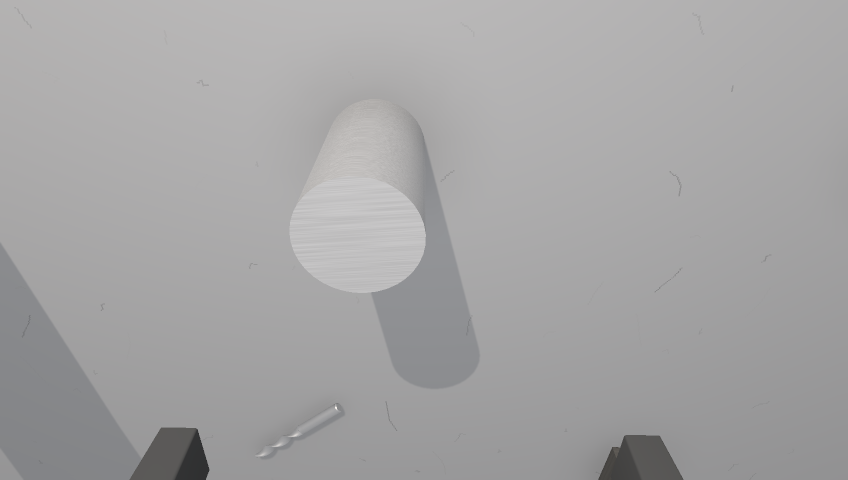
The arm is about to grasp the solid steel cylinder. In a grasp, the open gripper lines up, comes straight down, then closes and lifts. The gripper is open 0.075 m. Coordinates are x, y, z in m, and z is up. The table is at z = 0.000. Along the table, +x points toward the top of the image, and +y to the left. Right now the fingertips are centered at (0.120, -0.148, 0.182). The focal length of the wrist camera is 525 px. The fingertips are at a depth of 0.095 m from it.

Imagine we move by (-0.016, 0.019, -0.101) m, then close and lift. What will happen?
It's held firmly, and lifts cleanly.
